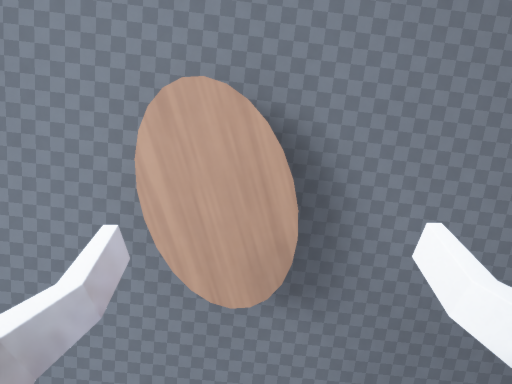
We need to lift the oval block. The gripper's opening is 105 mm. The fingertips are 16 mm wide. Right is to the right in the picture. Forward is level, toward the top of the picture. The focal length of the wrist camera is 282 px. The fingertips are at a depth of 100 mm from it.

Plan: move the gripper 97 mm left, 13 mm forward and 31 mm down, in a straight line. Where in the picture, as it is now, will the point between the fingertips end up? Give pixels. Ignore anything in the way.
[55, 191]

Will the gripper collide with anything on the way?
No
